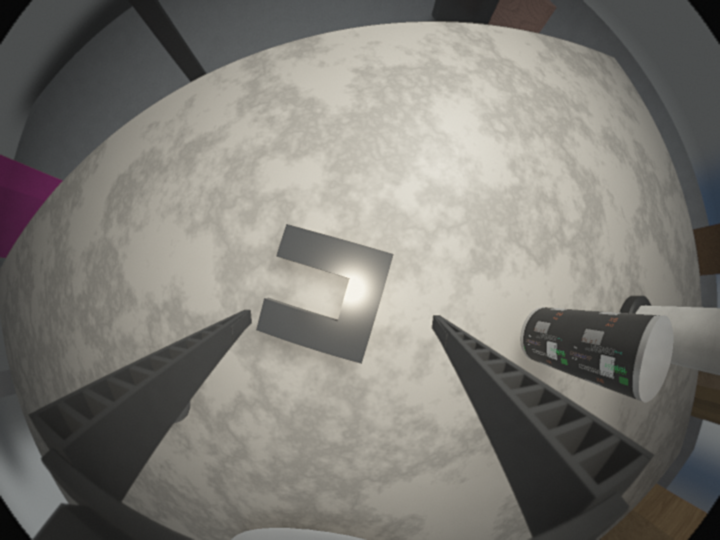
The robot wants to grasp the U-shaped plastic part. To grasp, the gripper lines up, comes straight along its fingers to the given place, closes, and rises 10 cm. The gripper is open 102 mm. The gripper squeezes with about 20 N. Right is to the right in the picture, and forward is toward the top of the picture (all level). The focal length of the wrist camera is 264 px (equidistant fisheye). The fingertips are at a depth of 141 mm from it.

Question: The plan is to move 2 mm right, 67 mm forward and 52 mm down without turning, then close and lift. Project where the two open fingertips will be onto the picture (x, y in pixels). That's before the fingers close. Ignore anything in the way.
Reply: (282, 222) and (414, 224)

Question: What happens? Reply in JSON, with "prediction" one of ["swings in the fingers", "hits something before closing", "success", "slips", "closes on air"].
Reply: {"prediction": "closes on air"}

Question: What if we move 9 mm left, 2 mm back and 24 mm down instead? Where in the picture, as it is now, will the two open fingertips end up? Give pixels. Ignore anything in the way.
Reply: (252, 315) and (407, 320)

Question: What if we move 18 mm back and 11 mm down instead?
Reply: (258, 343) and (425, 348)

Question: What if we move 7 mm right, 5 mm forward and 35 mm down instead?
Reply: (280, 303) and (428, 307)

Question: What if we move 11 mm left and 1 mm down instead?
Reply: (235, 315) and (412, 322)

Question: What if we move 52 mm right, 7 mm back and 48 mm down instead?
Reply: (346, 320) and (478, 319)

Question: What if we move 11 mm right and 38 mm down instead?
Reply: (287, 311) and (432, 314)

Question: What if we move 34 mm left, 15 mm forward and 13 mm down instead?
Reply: (213, 289) and (369, 295)

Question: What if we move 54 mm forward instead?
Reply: (254, 222) and (430, 225)
